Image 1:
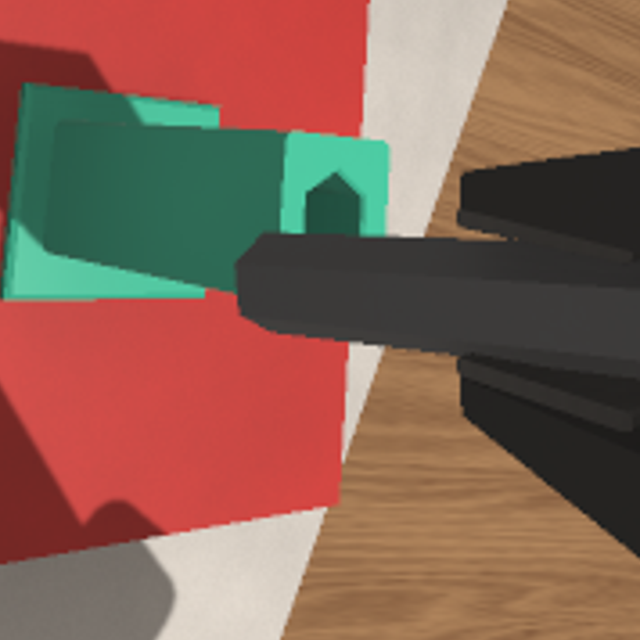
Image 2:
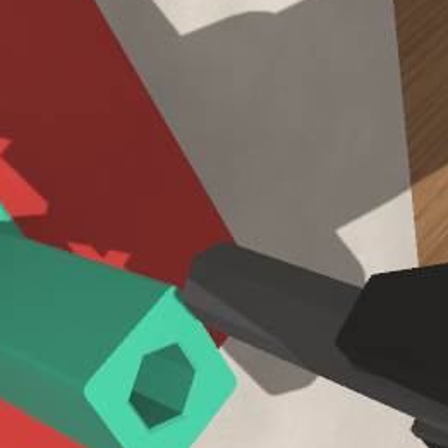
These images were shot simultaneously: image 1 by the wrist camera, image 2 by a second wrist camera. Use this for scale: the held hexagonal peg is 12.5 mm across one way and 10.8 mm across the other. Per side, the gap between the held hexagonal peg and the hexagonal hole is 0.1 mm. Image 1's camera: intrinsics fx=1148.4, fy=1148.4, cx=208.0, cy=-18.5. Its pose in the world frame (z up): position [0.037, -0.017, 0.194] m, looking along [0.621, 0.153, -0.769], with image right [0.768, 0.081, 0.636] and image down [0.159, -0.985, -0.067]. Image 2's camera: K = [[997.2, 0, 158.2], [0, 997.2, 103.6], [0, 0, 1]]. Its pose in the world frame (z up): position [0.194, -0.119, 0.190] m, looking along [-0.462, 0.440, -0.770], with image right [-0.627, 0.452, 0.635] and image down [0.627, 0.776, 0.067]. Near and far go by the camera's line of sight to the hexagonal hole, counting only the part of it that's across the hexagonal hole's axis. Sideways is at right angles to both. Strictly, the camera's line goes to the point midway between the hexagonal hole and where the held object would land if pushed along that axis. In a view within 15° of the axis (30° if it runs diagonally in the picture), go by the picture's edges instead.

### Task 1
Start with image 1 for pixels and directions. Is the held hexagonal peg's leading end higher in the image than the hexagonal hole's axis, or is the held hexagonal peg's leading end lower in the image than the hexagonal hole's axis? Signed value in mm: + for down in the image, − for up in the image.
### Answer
+9
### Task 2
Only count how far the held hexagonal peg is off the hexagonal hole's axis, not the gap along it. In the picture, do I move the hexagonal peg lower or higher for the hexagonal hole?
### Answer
Move it higher in the picture.
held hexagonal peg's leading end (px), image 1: x=266, y=282
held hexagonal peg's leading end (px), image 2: x=210, y=281
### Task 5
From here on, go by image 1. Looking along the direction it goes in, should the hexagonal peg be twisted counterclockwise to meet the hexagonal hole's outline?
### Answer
No.
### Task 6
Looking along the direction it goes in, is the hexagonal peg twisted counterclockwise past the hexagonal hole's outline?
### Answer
Yes.
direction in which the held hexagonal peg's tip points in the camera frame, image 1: [-0.66, 0.14, 0.74]
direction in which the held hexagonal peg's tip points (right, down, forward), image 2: [-0.65, -0.14, 0.74]
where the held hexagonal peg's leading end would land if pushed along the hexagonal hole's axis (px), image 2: x=200, y=278
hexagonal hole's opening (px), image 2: x=165, y=386
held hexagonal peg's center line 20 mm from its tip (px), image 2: x=317, y=323
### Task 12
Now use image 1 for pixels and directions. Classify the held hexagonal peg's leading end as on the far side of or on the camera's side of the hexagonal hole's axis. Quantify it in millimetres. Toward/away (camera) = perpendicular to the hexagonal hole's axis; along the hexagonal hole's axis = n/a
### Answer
camera's side, 13 mm
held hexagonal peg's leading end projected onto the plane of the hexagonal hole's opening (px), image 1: x=254, y=279
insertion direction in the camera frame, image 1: [-0.64, 0.07, 0.77]
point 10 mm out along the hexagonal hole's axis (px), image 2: x=212, y=407
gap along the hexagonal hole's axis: 2 mm
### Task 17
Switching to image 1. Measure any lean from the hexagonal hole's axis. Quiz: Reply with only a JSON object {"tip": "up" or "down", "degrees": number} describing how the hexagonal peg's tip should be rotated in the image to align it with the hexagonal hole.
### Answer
{"tip": "up", "degrees": 4.5}
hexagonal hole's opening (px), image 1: x=335, y=219
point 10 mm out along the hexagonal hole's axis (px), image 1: x=391, y=226
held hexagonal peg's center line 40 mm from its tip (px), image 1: x=542, y=303
